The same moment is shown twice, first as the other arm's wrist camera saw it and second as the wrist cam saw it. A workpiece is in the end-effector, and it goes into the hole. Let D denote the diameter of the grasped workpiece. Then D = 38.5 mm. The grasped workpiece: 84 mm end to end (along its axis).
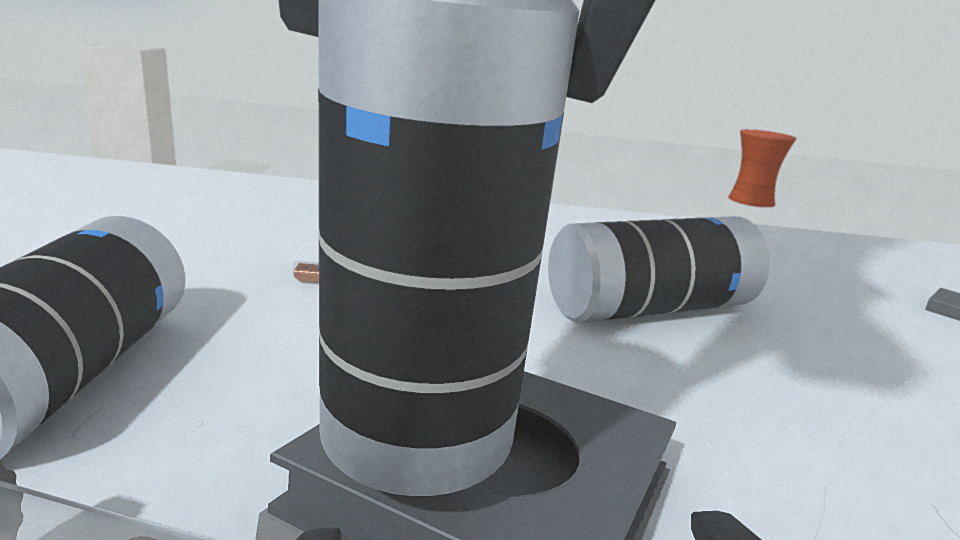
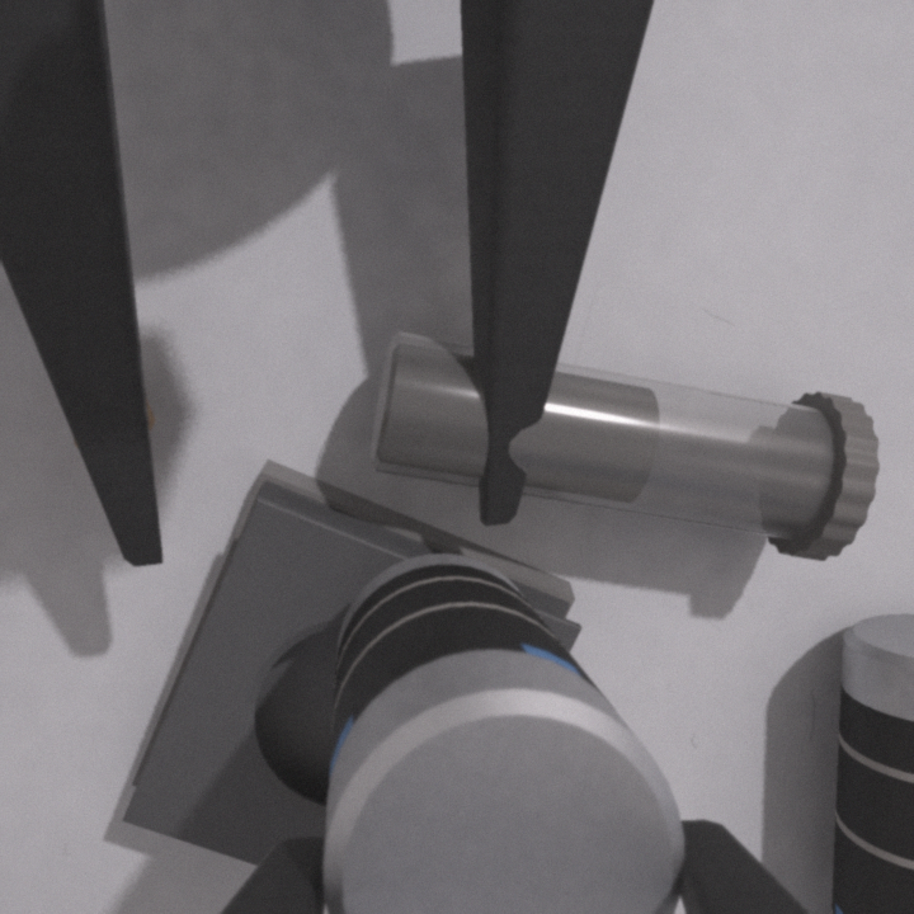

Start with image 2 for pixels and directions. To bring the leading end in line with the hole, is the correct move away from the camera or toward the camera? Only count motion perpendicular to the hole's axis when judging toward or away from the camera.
away
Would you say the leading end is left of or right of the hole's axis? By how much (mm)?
right, 16.8 mm
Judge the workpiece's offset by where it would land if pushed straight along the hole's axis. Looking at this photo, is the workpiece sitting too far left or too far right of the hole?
It's sitting too far right.
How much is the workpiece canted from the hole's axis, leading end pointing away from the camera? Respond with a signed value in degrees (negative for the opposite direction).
8.2
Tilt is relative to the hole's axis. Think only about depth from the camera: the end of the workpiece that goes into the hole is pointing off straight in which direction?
Away from the camera
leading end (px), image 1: (417, 433)
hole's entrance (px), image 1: (492, 435)
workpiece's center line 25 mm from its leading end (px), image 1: (425, 326)
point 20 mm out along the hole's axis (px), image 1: (504, 358)
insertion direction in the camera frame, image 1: [-0.13, 0.95, 0.28]
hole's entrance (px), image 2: (357, 722)
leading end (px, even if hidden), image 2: (438, 651)
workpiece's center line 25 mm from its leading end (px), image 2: (452, 693)
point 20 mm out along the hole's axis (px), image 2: (355, 775)
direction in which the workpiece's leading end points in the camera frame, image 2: [-0.10, -0.08, 0.99]
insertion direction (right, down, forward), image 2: [-0.08, -0.22, 0.97]
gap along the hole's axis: 9.5 mm
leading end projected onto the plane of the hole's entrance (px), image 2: (435, 631)
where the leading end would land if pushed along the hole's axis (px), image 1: (412, 473)
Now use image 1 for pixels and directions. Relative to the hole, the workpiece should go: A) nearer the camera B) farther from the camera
B
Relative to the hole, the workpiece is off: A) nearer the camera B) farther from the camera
A
